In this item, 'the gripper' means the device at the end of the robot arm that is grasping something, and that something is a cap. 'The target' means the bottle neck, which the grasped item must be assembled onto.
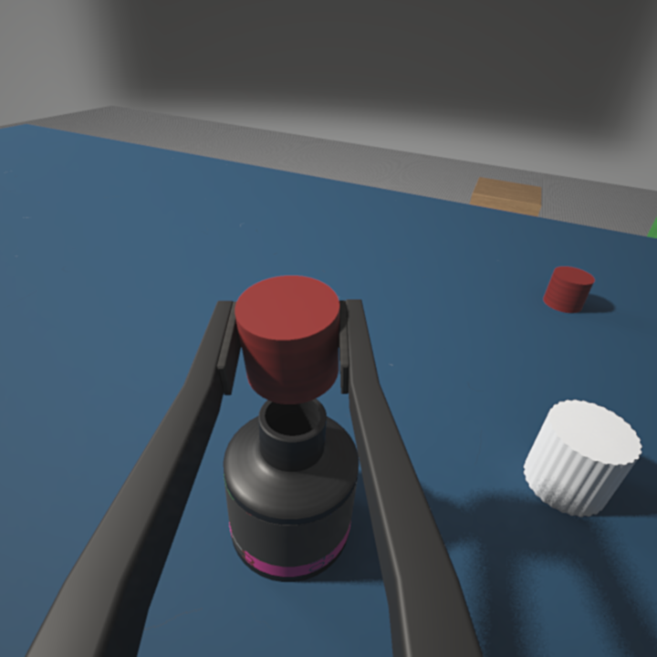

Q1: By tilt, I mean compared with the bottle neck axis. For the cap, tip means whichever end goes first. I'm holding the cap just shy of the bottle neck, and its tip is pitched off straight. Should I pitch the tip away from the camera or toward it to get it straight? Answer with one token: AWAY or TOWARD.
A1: TOWARD
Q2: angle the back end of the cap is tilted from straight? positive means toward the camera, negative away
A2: +6°
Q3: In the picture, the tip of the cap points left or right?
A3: right
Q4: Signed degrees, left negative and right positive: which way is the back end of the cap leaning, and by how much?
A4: -4°
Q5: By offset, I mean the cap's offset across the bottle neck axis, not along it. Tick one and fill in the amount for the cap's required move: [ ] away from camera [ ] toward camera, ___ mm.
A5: Away from camera, 1.1 mm
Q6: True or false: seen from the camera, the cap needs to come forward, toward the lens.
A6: False
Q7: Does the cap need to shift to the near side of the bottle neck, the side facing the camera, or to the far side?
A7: far
